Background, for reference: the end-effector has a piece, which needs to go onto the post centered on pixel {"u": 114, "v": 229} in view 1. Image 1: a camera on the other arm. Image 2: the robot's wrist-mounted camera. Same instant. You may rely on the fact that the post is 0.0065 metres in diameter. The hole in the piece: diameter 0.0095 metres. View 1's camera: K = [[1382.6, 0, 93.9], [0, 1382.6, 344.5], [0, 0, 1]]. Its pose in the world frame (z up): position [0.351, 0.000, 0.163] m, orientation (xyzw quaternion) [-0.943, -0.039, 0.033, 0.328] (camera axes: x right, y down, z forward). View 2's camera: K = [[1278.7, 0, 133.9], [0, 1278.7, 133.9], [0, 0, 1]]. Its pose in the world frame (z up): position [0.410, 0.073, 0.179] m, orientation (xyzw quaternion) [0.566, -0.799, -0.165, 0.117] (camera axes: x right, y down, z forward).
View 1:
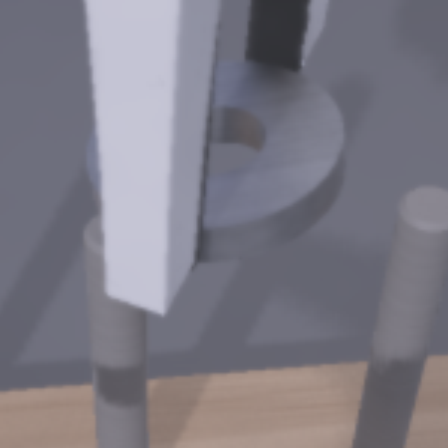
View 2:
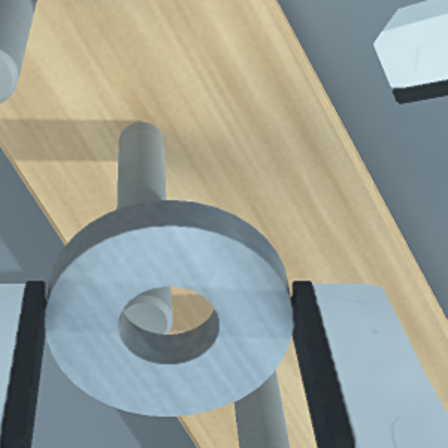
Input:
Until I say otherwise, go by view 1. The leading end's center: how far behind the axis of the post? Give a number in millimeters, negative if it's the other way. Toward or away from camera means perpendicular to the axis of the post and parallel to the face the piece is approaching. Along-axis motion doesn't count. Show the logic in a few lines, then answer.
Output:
View 1: leading end at [218, 176], post at [114, 229]
View 2: leading end at [168, 296], post at [143, 323]
Let g be the gap along the axis, d the offset away from view 1's camera, and s the offset to the right in view 1
s ≈ 10.0 mm
In view 1 it looks 4.5 mm out along the axis: 0.68 g + 0.73 d - 0.04 s = 4.5
In view 2 it looks 2.4 mm across the axis (right is positive): -0.93 d - 0.38 s = 2.4
Solving: g = 14.4 mm, d = -6.7 mm
Answer: -6.7

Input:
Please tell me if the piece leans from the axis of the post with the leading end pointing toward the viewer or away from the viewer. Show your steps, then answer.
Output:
Leading end at [218, 176]
10 mm back along its center line: [205, 88]
If it were straight, that would be at [222, 92]
The difference has a component of 5.3 px away from the viewer
At about 7.78 px/mm, that's 5.3 / 7.78 = 0.7 mm
Its rear end leans asin(0.7 / 10) = 4° that way, so its leading end points toward the viewer
Answer: Toward

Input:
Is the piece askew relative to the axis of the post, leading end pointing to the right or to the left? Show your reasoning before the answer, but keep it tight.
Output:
Leading end at [218, 176]
10 mm back along its center line: [205, 88]
If it were straight, that would be at [222, 92]
The difference has a component of 16.3 px to the left
At about 11.64 px/mm, that's 16.3 / 11.64 = 1.4 mm
Its rear end leans asin(1.4 / 10) = 8° that way, so its leading end points to the right
Answer: Right
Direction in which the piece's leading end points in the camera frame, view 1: [0.17, 0.67, 0.72]
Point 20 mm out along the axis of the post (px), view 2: [144, 435]
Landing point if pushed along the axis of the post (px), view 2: [164, 228]
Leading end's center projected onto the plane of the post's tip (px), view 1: [213, 278]

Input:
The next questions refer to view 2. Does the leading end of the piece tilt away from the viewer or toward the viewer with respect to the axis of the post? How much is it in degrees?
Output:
9 degrees toward

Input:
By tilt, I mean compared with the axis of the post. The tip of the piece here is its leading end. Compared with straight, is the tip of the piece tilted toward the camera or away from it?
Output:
The tip is tilted 9° toward the camera.
